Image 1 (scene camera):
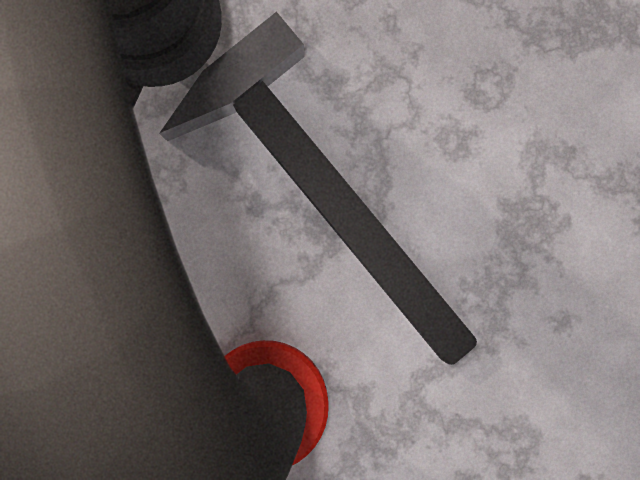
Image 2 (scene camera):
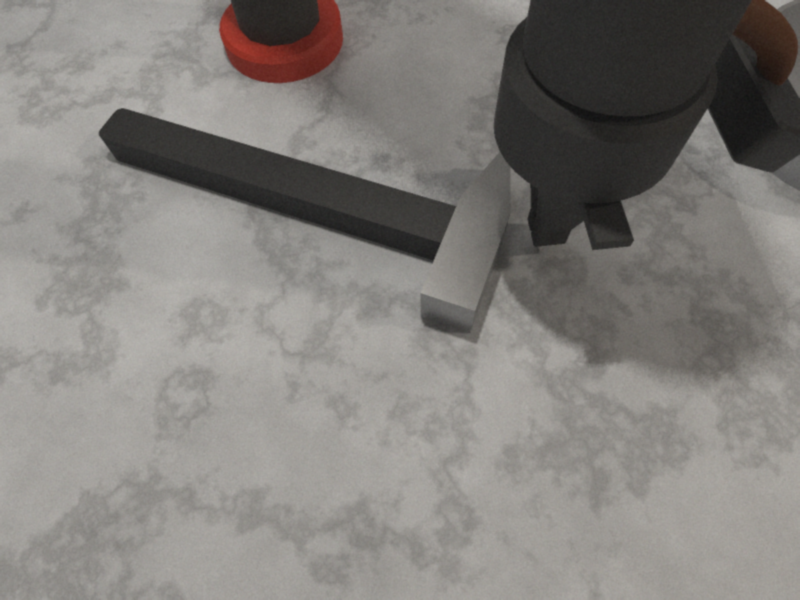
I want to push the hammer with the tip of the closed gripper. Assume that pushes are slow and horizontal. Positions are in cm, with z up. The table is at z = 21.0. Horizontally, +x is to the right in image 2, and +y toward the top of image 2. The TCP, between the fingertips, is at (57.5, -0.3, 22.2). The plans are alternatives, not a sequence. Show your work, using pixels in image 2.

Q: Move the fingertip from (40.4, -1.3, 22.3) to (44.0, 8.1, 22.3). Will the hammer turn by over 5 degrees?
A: Center of mass: (447, 236)
Path: (257, 248) to (326, 127)
Looking along the push, its line passes 10.3 cm left of the center of mass.
Pushing on the left turns it clockwise.
Answer: Yes

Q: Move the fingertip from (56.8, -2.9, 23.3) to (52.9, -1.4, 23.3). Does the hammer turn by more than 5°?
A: Center of mass: (447, 236)
Path: (543, 259) to (470, 237)
Looking along the push, its line passes 0.1 cm left of the center of mass.
That leaves almost no lever to turn it.
Answer: No.

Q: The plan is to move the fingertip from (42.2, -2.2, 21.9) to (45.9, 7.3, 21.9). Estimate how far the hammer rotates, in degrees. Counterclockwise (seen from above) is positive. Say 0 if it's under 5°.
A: Center of mass: (447, 236)
Path: (288, 264) to (355, 139)
Looking along the push, its line passes 8.3 cm left of the center of mass.
Pushing on the left turns it clockwise.
Answer: -39
